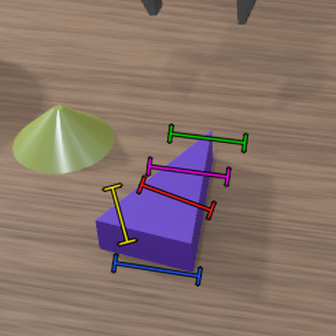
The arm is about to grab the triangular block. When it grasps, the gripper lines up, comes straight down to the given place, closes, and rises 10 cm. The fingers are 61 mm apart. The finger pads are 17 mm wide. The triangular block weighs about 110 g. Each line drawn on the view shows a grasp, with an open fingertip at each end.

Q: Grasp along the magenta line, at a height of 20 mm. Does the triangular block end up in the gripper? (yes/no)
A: yes
